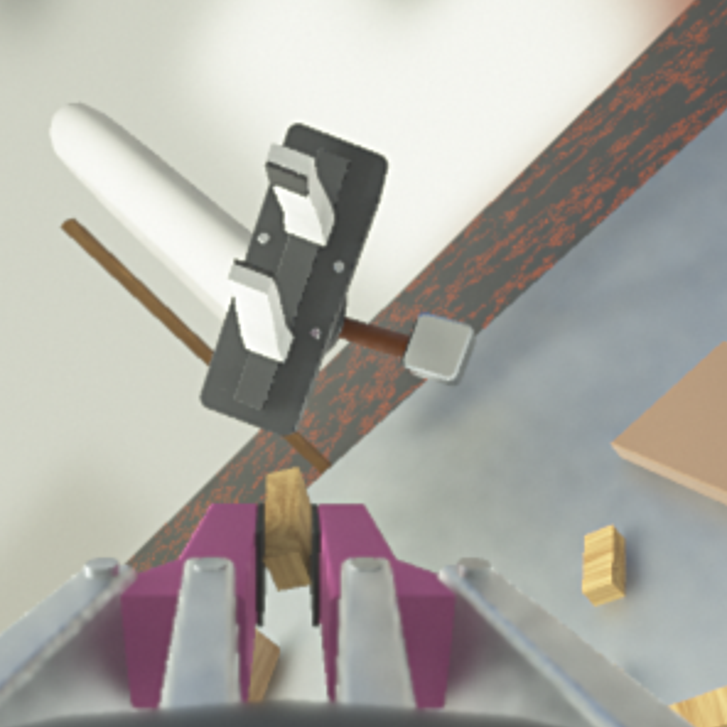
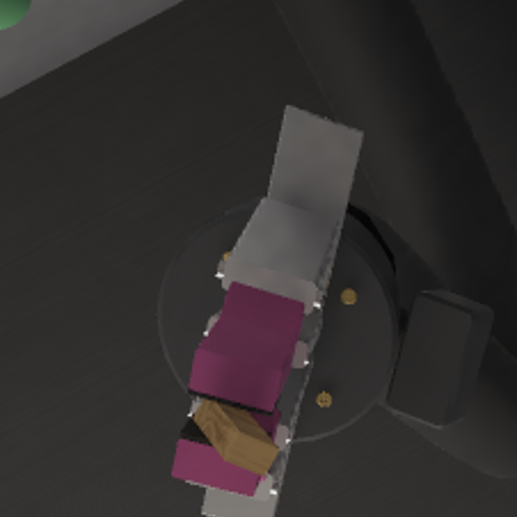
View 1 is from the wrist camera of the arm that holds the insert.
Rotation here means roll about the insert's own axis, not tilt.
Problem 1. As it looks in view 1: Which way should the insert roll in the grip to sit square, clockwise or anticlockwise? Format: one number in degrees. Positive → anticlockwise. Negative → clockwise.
-16
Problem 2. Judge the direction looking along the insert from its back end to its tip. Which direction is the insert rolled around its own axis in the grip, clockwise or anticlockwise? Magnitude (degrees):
Anticlockwise, 16 degrees
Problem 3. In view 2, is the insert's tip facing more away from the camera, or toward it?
Toward
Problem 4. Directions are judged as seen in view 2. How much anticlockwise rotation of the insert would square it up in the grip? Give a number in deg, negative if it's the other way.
+16
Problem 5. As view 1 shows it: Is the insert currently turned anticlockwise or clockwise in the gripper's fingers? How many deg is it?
Anticlockwise, 16 degrees
